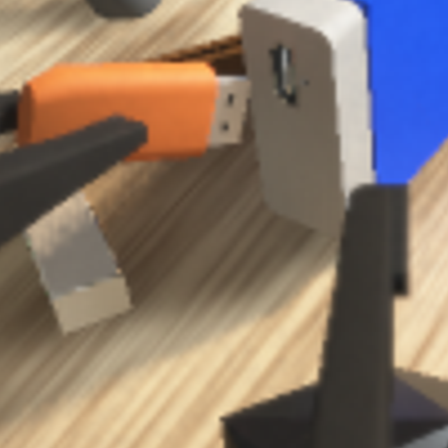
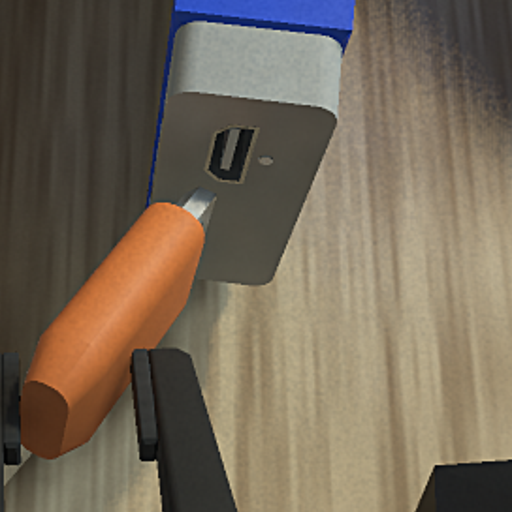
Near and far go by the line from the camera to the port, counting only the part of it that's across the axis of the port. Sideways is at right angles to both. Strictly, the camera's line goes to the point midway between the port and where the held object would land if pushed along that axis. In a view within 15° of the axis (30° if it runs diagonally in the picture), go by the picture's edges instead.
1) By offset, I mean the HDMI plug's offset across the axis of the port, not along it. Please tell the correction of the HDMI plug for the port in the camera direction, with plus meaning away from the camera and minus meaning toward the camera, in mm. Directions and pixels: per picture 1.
-5.2 mm

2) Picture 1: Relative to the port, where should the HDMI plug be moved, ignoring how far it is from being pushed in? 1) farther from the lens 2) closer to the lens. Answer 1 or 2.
2

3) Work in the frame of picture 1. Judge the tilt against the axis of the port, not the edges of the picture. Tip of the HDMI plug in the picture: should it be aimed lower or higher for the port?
higher

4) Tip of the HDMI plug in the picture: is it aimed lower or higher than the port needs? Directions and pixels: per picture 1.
lower

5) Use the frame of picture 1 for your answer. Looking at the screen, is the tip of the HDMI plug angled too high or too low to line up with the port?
Too low
